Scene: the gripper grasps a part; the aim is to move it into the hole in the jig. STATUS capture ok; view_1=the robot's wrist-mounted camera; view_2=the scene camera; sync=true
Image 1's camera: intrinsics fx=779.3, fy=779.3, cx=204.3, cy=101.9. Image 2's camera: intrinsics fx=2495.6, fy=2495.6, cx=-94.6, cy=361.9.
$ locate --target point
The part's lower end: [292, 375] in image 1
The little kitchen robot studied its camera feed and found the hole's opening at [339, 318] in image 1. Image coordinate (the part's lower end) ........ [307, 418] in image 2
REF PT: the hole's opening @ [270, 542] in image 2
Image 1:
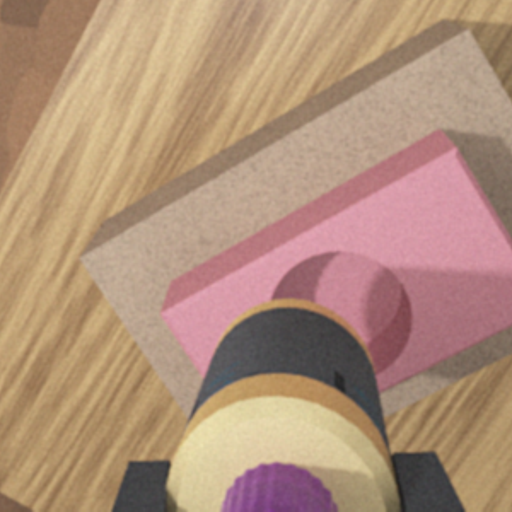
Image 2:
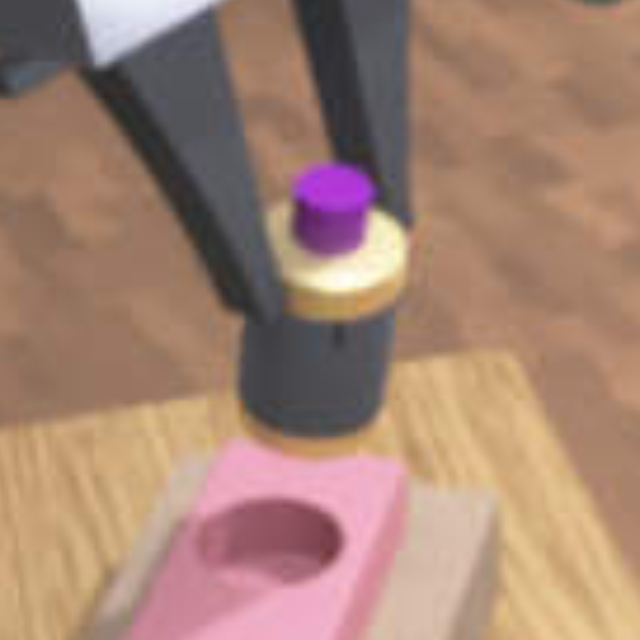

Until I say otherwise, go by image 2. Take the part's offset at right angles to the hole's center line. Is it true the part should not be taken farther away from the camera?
Yes
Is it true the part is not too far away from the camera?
No
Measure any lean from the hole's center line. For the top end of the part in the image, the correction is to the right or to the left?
left
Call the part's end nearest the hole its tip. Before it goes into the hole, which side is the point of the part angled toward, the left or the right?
It's angled toward the left.
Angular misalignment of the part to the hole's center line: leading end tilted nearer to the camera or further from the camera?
further
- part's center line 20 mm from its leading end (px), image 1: [288, 420]
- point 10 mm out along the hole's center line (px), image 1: [342, 339]
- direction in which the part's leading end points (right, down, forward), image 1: [0.14, -0.04, 0.99]
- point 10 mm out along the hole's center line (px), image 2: [267, 507]
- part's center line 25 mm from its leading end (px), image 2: [317, 330]
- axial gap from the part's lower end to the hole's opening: 29.7 mm
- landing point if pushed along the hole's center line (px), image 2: [313, 523]
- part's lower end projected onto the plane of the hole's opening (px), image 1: [290, 309]
